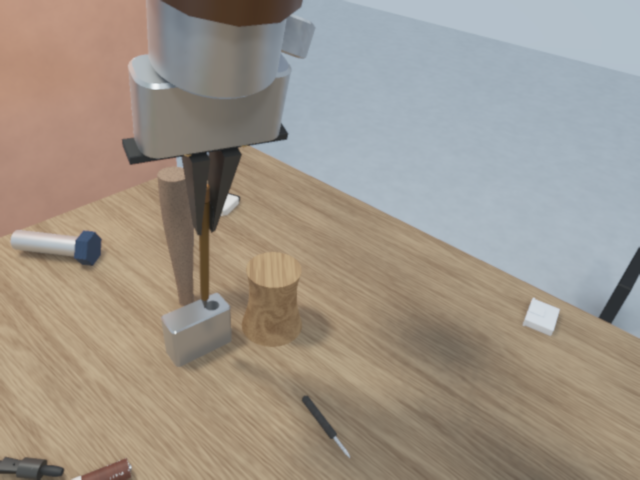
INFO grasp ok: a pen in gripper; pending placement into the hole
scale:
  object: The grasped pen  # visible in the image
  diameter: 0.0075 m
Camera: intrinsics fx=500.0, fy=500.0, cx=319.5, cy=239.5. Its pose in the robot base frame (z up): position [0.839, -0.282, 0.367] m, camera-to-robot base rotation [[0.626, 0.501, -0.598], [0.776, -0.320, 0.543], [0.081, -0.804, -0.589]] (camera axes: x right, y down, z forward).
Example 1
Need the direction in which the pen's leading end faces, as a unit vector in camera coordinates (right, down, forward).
[-0.15, 0.71, 0.69]

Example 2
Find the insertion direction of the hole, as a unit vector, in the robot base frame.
[0.00, 0.00, -1.00]

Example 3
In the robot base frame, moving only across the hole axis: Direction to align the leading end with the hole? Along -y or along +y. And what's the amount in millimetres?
14 mm +y

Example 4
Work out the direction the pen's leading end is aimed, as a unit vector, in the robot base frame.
[-0.15, 0.03, -0.99]

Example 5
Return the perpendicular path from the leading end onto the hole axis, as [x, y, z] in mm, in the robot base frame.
[-14.9, 14.4, 0.0]

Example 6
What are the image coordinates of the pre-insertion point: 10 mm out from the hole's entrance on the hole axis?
(211,297)

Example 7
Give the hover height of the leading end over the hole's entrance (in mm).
17

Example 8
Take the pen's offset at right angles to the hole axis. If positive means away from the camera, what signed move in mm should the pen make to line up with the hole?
+20 mm

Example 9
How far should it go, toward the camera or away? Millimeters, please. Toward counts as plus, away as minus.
-20 mm

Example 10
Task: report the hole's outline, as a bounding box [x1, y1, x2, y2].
[204, 300, 219, 310]

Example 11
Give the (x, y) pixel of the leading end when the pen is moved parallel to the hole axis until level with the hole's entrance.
(205,321)

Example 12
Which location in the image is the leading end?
(204,308)

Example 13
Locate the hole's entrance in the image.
(212,305)

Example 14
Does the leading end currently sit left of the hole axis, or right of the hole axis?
left

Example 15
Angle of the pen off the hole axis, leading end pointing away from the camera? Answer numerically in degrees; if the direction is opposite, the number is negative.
9

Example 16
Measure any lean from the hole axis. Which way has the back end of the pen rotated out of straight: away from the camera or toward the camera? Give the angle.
Toward the camera, 9°

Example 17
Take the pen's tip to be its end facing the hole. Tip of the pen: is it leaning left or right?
Left.

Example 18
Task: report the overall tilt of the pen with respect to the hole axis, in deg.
9
